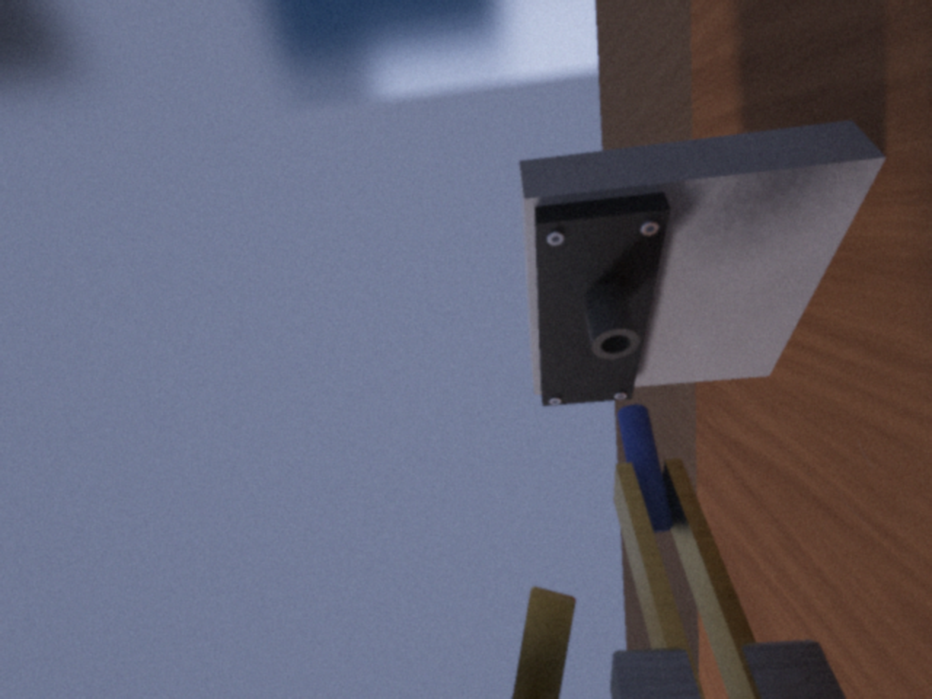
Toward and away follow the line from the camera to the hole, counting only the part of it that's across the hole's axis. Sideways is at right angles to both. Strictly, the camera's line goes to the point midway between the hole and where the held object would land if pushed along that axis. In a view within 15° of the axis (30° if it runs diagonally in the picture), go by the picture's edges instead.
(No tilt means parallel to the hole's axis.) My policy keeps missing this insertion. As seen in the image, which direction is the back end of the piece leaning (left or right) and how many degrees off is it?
Left, 2 degrees

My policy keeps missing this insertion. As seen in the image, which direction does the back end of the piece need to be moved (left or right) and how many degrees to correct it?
Right, 2 degrees

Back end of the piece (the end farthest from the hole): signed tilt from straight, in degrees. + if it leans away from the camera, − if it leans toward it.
13°
